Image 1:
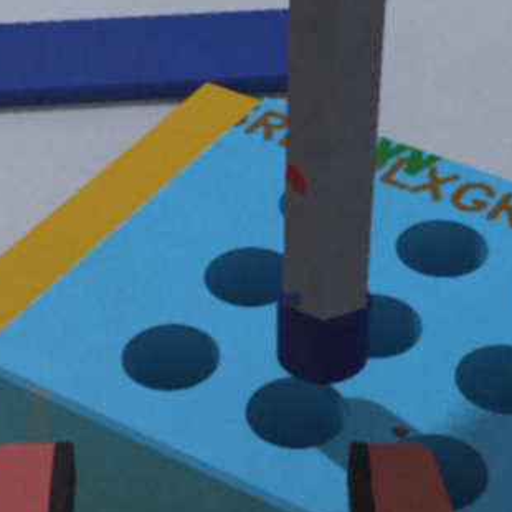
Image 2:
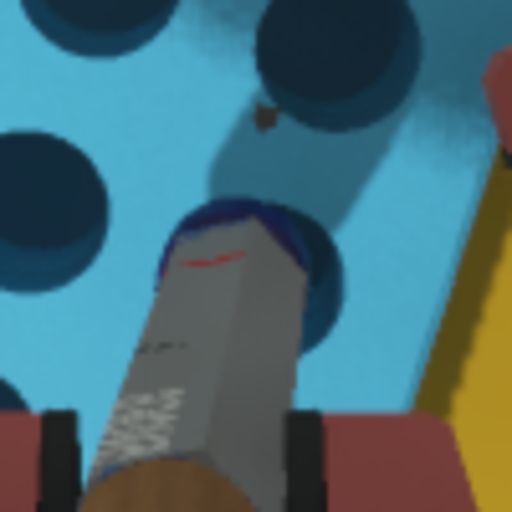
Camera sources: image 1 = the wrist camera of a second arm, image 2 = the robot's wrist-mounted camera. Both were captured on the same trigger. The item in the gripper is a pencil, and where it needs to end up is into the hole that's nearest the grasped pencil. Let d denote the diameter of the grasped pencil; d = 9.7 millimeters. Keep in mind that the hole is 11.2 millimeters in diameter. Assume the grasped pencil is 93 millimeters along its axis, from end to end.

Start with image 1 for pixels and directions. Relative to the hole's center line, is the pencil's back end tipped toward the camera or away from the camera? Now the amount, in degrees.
3° away
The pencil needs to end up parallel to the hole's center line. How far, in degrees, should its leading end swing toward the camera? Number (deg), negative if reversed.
-3
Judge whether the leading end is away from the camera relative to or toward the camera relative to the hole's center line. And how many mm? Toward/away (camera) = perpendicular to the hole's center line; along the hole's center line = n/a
1 mm away
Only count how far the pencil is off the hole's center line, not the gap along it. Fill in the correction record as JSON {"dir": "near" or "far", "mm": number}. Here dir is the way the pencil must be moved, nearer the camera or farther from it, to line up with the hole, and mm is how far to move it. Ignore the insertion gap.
{"dir": "near", "mm": 1}
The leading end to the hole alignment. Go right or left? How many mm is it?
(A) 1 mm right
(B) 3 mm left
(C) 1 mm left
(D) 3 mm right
B
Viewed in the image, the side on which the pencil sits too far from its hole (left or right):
Right
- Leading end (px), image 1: [321, 361]
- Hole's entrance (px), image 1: [297, 412]
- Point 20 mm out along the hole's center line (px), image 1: [298, 268]
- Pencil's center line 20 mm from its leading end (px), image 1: [328, 203]
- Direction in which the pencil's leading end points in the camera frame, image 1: [0.01, 0.76, 0.65]
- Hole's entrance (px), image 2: [263, 284]
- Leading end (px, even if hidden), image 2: [236, 267]
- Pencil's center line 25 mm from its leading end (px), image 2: [220, 333]
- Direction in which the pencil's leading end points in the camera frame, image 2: [0.05, -0.16, 0.99]
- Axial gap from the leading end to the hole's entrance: 6 mm
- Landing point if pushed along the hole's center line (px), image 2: [234, 253]
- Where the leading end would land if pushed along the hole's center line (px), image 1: [320, 403]
